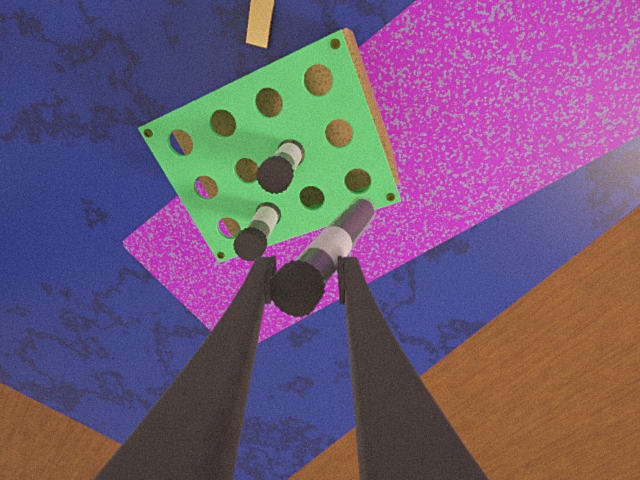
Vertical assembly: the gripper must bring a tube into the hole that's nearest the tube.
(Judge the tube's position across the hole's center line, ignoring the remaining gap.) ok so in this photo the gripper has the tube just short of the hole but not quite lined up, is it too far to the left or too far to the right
too far to the right
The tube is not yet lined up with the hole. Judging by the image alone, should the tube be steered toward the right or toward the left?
Toward the left
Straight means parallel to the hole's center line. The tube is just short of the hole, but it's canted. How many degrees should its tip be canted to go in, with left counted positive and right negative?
+15°
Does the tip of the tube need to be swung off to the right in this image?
No.
